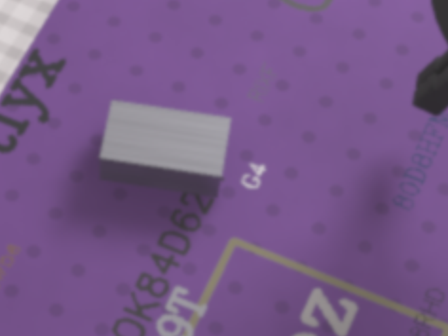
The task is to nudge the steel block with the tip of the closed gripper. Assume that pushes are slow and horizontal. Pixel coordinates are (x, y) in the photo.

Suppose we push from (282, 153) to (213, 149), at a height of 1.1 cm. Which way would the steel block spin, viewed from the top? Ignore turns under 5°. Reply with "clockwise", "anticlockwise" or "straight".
straight
